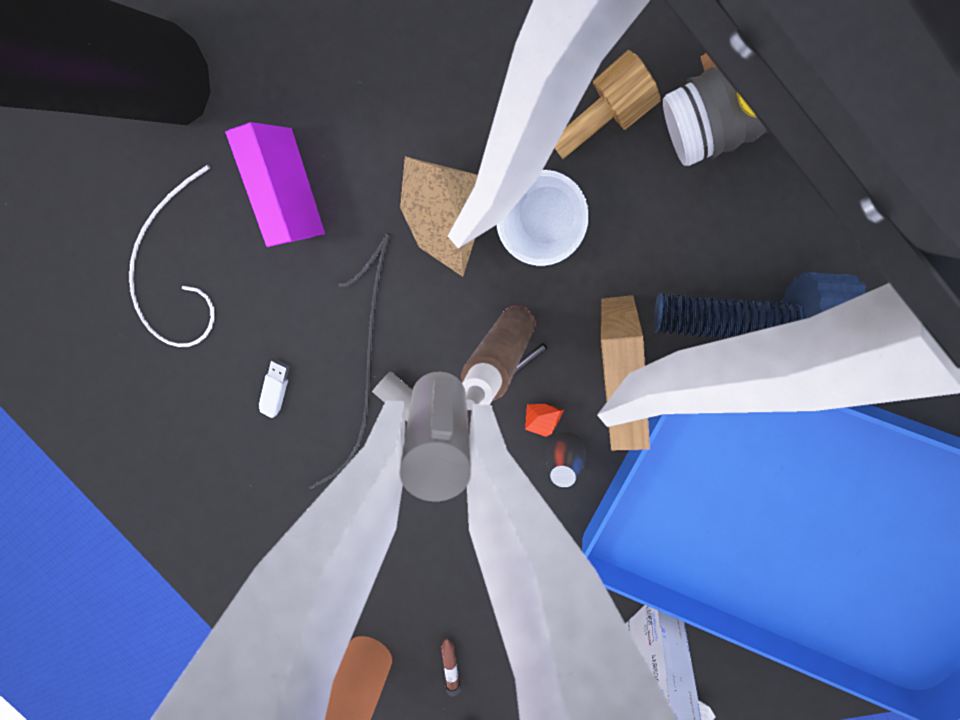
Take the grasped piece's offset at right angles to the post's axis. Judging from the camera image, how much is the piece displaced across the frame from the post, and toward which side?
4 mm toward the left
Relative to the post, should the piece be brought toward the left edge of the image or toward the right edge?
It should be brought toward the right edge.
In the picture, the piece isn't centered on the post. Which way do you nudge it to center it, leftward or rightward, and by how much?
Rightward, 4 mm
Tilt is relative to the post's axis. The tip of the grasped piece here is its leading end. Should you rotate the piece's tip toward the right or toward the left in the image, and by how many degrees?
Toward the right, 17°
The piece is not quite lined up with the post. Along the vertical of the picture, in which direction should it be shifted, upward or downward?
Downward
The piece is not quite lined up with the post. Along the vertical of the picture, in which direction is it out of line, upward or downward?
Upward
